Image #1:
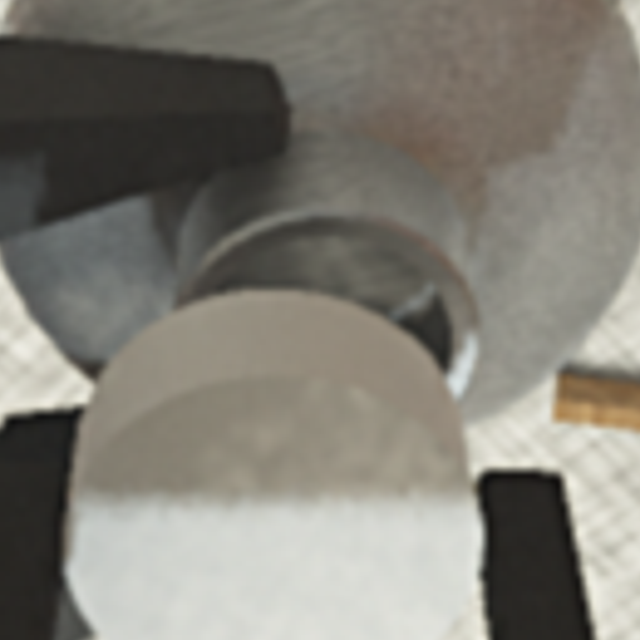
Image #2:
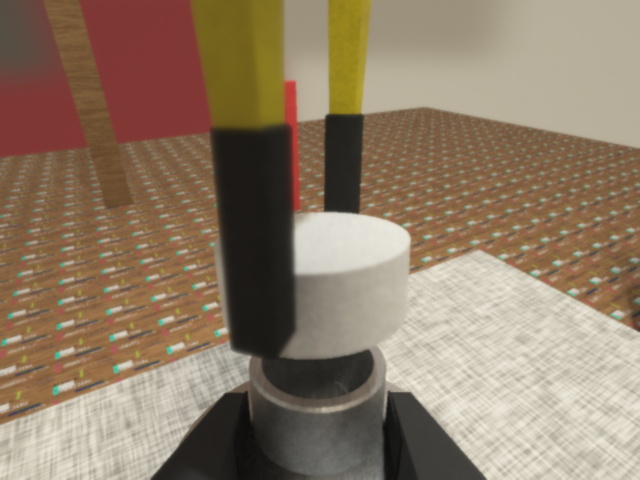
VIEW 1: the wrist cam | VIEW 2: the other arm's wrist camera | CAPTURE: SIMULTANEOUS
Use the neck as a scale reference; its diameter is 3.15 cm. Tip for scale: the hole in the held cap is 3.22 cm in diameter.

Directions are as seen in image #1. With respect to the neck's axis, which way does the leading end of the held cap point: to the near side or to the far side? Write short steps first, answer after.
If it were straight, the held cap would be seen about 37° from end-on
It's seen about 34° from end-on
Its tail end leans 37 - 34 = 3° to the near side, so its leading end points to the far side
Answer: Far side

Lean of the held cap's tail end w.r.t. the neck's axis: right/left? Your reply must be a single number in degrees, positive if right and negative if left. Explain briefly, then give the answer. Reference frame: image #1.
Leading end at [273, 457]
10 mm back along its center line: [274, 520]
If it were straight, that would be at [272, 524]
The difference has a component of 1.8 px right
At about 11.27 px/mm, that's 1.8 / 11.27 = 0.2 mm
Its tail end leans asin(0.2 / 10) = 1° that way, so its leading end points left
Answer: 1

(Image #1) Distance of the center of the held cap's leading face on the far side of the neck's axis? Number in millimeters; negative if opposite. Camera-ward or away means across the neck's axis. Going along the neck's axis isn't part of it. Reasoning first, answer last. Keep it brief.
Image #1: leading end at [273, 457], neck at [326, 348]
Image #2: leading end at [314, 305], neck at [317, 358]
Let g be the gap along the axis, d the offset away from image #1's camera, and s the offset to the right in image #1
s ≈ -5.3 mm
In image #1 it looks 10.0 mm out along the axis: 0.54 g + 0.84 d + 0.02 s = 10.0
In image #2 it looks 10.3 mm out along the axis: 0.8 g - 0.17 d + 0.58 s = 10.3
Solving: g = 17.0 mm, d = 1.1 mm
Answer: 1.1

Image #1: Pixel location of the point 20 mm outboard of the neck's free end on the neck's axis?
[330, 466]

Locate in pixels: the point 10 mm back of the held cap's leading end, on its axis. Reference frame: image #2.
[312, 258]

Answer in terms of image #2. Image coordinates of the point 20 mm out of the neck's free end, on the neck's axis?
[317, 280]

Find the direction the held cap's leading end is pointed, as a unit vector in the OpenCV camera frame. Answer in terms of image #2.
[0.03, 0.94, 0.33]

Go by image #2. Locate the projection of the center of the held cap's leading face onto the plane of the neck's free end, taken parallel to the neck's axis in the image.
[315, 374]

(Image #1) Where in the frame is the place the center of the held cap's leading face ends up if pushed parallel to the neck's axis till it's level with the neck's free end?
[274, 357]
